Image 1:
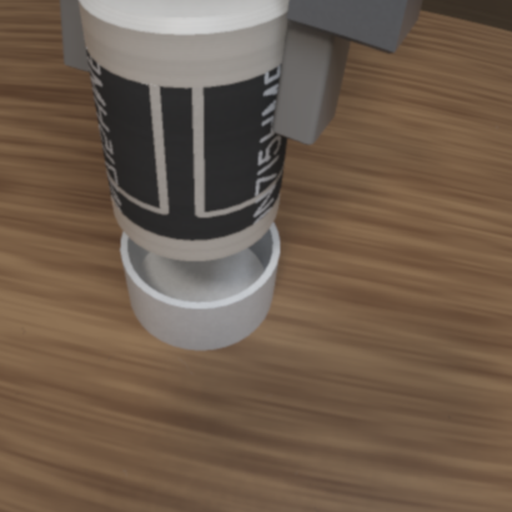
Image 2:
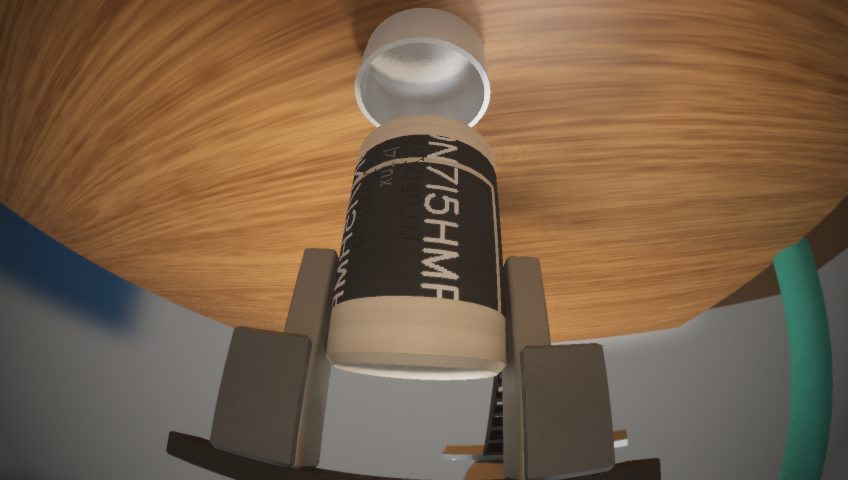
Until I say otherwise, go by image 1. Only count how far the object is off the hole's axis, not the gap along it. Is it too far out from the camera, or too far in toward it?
Too far in toward the camera, 6.8 mm.
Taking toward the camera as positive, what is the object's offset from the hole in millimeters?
6.8 mm
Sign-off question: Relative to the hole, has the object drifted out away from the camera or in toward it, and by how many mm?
In toward the camera, 6.8 mm
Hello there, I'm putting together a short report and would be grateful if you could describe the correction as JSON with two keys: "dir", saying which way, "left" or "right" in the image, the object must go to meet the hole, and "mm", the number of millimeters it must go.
{"dir": "right", "mm": 0.9}
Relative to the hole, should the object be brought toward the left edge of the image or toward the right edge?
It should be brought toward the right edge.
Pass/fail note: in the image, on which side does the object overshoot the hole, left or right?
Left
